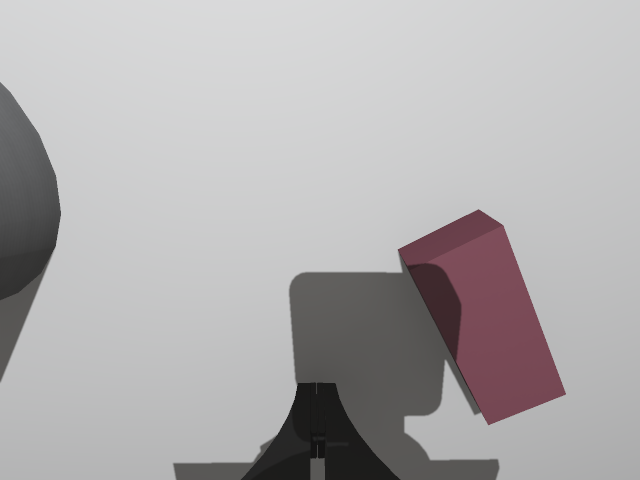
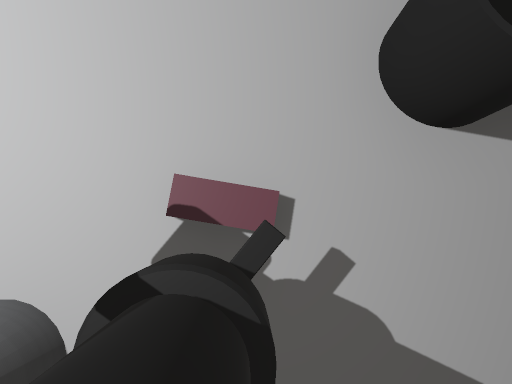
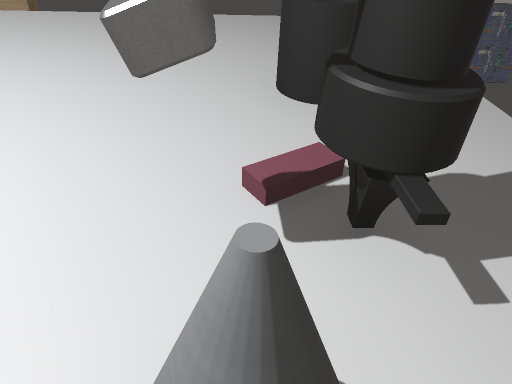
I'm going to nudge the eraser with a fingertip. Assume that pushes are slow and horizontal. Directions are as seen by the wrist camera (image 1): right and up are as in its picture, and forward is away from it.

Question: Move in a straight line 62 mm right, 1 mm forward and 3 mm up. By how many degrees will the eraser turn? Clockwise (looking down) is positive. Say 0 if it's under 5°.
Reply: -31

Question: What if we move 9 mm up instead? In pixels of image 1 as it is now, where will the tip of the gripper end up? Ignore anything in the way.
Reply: [316, 366]
